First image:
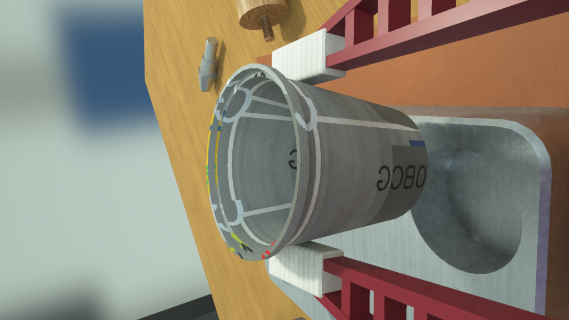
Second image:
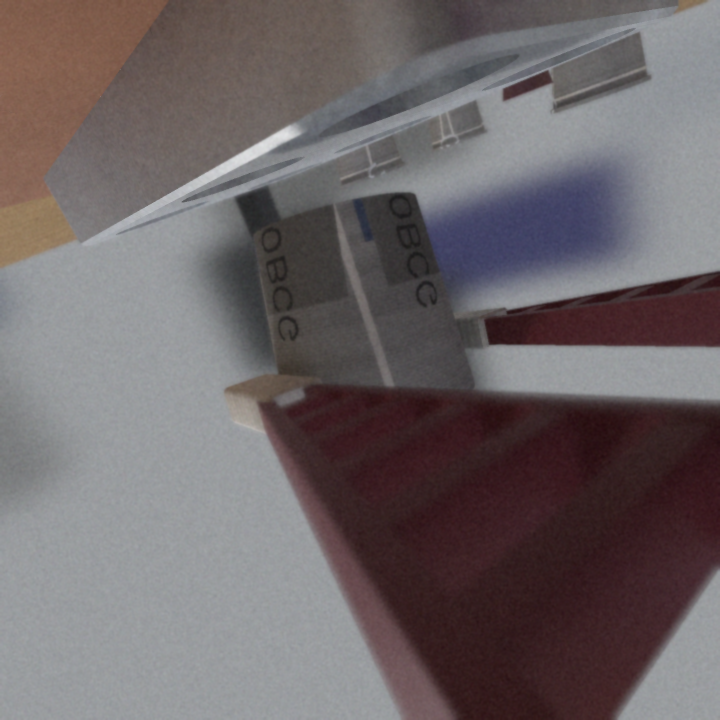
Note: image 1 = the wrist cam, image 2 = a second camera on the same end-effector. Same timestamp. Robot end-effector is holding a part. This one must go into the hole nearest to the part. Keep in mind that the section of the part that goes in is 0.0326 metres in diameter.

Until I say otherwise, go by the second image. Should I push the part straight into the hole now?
Not yet. Tilt the part's rear end 4° right and 13° to the far side, pivoting on its leading end. Shift the part 20 mm right. Then push it straight in.
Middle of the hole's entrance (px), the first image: (457, 210)
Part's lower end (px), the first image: (379, 164)
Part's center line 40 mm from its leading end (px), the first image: (259, 162)
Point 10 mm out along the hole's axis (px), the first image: (431, 219)
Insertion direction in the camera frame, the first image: [0.88, -0.19, 0.44]
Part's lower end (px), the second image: (334, 218)
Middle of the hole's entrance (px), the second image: (413, 99)
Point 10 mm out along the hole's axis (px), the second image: (428, 158)
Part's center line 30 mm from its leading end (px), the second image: (370, 364)
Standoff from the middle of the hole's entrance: 14 mm
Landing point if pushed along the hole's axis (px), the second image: (307, 140)
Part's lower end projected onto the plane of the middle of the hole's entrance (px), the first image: (415, 155)
